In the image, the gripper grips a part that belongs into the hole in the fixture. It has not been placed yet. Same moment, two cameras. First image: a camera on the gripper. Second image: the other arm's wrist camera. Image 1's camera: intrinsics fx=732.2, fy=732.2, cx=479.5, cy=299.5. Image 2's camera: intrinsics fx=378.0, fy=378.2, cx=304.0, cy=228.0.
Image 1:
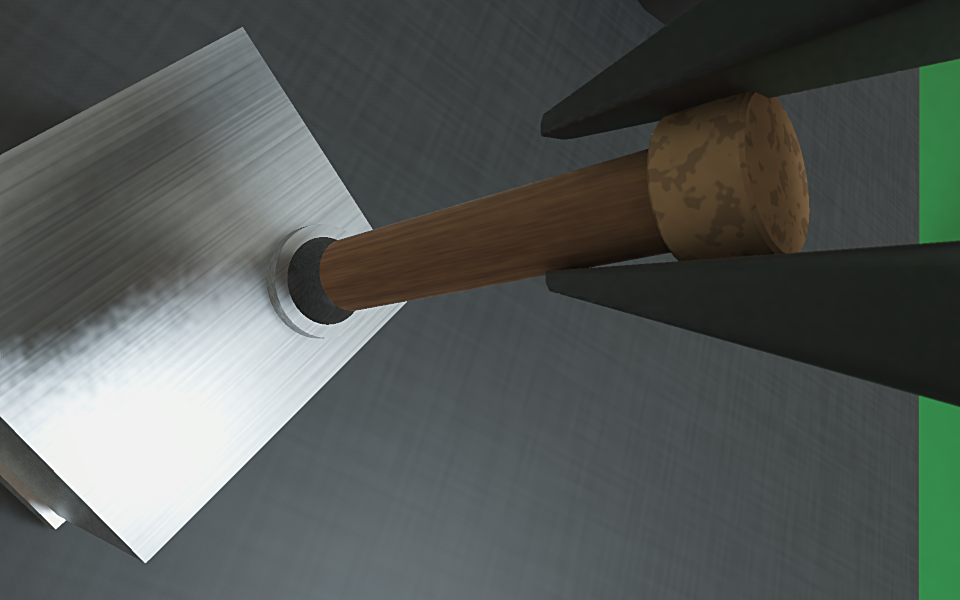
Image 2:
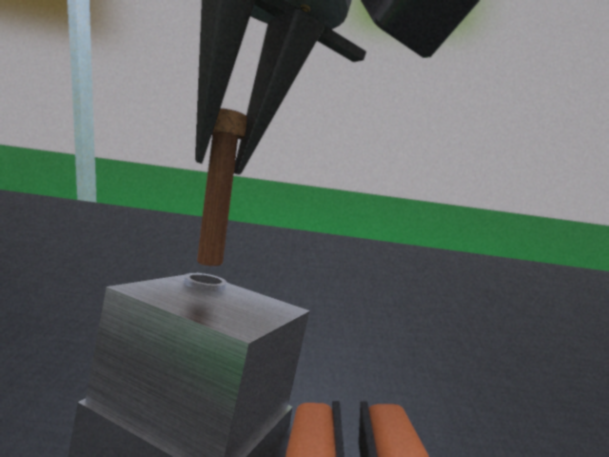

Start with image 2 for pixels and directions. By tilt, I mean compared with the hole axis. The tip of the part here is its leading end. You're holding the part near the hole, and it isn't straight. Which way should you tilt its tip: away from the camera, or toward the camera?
away

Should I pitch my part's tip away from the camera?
Yes.

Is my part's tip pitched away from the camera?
No.

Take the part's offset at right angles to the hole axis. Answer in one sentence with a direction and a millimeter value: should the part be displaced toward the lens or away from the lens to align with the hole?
It should be displaced 1.4 mm away from the lens.

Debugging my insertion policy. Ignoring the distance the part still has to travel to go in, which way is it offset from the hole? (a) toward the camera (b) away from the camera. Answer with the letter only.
a

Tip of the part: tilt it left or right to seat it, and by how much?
Left by 5°
